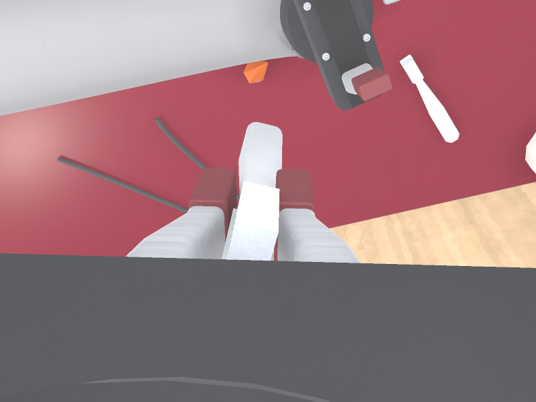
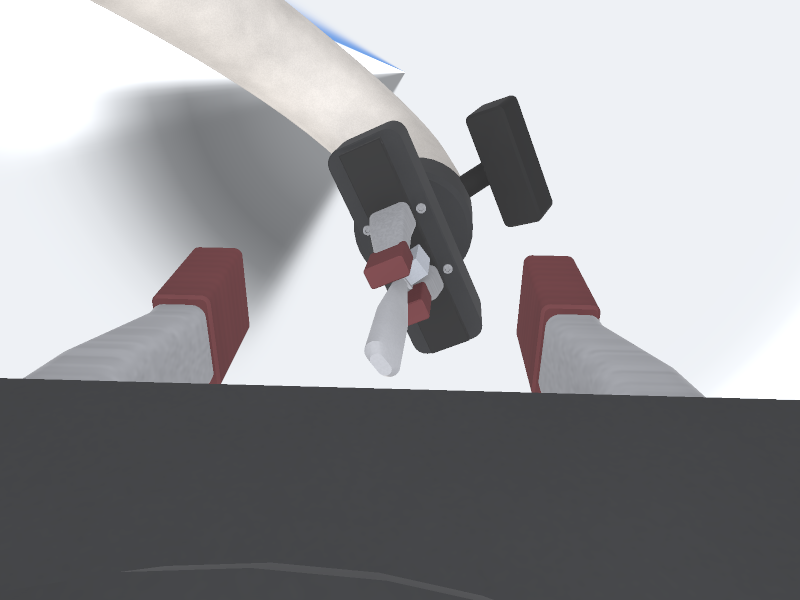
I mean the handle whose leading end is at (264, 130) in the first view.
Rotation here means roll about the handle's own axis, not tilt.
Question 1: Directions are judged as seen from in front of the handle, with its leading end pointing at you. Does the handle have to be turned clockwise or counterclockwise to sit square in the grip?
clockwise
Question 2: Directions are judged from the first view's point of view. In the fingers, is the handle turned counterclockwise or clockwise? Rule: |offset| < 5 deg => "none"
clockwise
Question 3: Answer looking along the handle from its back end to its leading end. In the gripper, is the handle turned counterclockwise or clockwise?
clockwise
